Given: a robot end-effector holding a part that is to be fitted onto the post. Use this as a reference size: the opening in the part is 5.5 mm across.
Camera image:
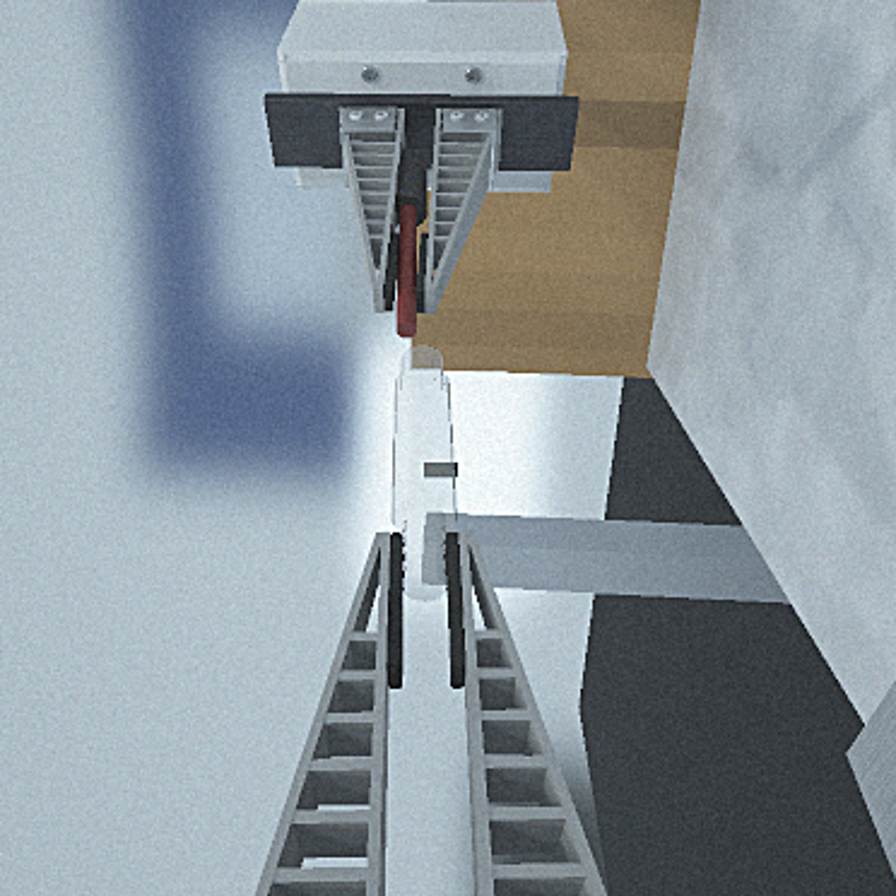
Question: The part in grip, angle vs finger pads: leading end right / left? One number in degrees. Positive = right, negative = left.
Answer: 0
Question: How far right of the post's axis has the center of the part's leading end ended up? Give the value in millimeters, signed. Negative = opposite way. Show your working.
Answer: Leading end at [421, 361], post at [406, 330]
Gap along the axis ≈ 11.8 mm
Pushed straight on, it lands at [421, 329]
Its miss has a component of 15.3 px right
Scale that way ≈ 4.03 px/mm
Offset = 15.3 / 4.03 = 3.8 mm
=> 3.8
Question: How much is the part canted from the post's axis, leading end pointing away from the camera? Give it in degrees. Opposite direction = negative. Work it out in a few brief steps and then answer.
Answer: If it were straight, the part would be seen about 42° from end-on
It's seen about 38° from end-on
Its tail end leans 42 - 38 = 4° closer to the camera, so its leading end points farther from the camera
=> 4
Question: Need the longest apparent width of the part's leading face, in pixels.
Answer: 42
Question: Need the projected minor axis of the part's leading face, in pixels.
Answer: 33
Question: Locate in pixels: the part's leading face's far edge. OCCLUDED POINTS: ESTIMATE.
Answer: [421, 377]
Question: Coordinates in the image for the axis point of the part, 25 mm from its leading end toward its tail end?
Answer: [423, 433]
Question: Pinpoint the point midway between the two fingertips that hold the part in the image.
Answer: [424, 543]
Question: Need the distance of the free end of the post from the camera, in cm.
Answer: 18.7 cm
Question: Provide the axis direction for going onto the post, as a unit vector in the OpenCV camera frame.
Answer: [-0.01, -0.74, 0.68]
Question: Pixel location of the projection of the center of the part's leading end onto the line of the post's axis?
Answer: [405, 362]
